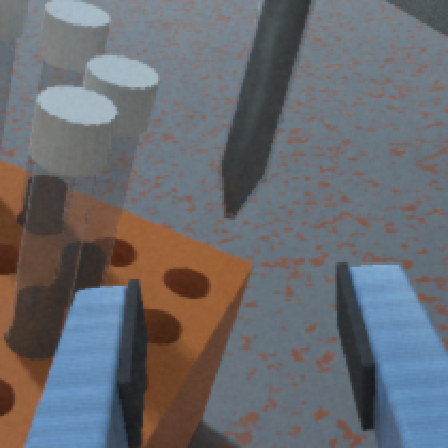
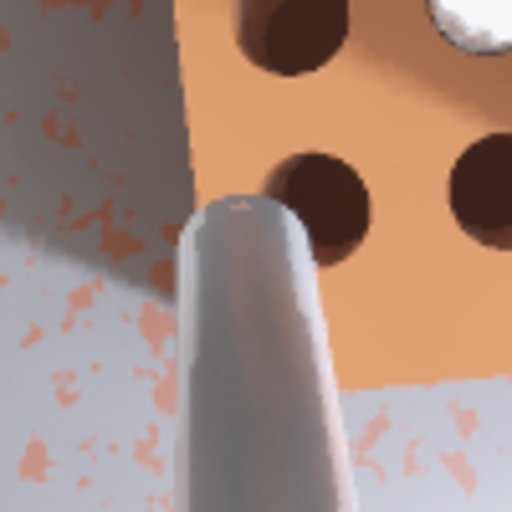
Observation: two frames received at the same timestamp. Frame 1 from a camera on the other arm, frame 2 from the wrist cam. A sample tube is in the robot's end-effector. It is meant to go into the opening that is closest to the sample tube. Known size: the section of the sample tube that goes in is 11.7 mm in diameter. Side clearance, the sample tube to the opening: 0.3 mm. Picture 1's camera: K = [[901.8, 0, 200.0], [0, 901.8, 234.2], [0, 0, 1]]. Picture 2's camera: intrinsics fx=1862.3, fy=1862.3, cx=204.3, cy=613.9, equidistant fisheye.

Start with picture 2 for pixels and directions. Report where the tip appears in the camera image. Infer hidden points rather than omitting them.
(240, 218)

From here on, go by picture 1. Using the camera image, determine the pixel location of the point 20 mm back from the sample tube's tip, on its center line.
(252, 133)

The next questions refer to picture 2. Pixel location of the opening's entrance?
(312, 210)

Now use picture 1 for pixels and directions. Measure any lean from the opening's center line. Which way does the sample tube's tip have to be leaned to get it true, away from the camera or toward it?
Away

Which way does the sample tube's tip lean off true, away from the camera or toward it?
Toward

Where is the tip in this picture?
(229, 216)

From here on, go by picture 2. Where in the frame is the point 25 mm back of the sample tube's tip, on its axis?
(249, 318)

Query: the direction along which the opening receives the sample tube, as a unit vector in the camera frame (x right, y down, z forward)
[0.11, -0.25, 0.96]

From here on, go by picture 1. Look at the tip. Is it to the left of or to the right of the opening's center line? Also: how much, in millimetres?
5 mm right

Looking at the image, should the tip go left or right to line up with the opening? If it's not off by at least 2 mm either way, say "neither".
left

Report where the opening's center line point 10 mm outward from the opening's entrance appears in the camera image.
(197, 250)

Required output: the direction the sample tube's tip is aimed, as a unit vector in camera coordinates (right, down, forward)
[-0.25, 0.94, 0.25]

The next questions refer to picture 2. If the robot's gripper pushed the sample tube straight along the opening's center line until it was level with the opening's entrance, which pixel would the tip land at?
(260, 209)

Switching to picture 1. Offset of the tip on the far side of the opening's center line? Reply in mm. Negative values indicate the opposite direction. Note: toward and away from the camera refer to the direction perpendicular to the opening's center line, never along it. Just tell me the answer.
-2

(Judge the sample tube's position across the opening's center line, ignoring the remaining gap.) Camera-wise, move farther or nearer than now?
Farther

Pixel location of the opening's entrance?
(187, 282)

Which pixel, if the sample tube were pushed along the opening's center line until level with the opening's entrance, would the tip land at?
(206, 292)
